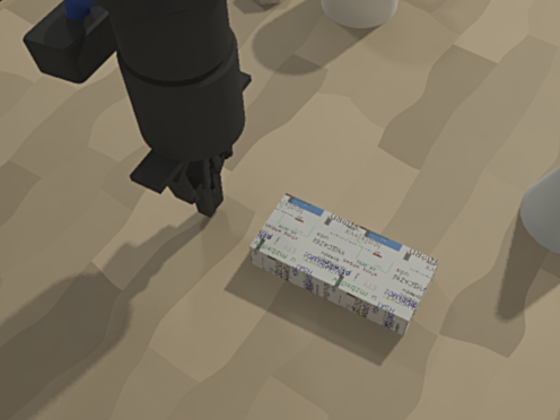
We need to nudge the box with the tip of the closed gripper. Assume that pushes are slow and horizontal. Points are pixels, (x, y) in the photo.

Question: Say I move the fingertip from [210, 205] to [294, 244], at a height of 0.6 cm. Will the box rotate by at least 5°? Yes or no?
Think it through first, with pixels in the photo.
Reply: In the photo, it goes mostly right.
The center of mass is at [343, 262]. Projected to the push's height, it's at [342, 266].
The push's line passes through the center of mass.
Pushing right, through the center of mass, slides it with almost no turn.
Answer: No
